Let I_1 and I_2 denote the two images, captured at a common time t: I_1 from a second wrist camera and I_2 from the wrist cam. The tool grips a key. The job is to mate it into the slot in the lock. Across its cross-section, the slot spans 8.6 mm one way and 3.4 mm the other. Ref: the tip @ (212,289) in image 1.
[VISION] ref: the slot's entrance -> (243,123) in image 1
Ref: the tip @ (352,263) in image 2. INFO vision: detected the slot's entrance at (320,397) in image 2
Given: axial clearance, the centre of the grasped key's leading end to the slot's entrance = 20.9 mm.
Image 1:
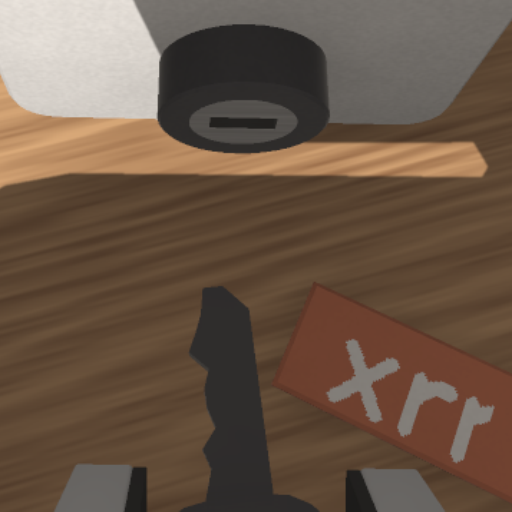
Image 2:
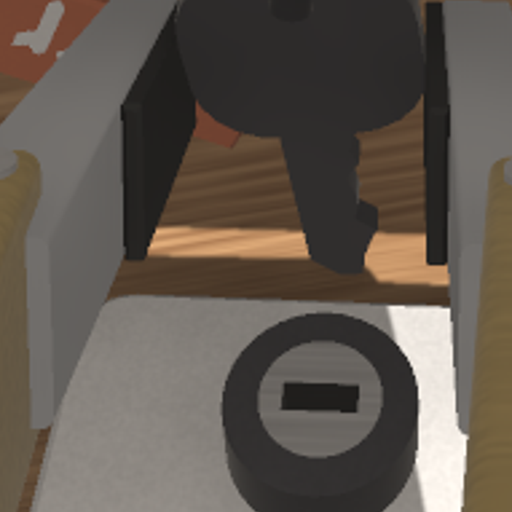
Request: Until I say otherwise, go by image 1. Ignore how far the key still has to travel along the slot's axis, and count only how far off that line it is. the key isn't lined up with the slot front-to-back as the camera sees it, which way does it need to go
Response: forward, toward the camera

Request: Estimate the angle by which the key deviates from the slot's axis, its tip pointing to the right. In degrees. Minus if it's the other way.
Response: -7

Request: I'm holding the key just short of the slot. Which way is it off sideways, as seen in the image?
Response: Left.

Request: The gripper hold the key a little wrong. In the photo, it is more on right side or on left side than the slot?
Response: Left side
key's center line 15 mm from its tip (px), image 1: (227,423)
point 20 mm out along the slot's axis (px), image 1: (244,278)
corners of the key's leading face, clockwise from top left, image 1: (202,288), (222,285), (222,291), (202,293)
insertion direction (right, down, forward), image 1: [0.01, -0.90, 0.43]
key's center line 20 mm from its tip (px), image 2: (324,137)
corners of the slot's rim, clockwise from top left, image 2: (283,381), (359,384), (357,413), (280,410)
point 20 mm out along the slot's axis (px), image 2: (315,287)
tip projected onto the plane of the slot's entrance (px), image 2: (354,378)
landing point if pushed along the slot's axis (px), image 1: (213,129)

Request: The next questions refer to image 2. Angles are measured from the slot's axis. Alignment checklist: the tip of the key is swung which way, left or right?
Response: right

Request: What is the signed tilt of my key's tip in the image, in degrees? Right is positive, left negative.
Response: 7°
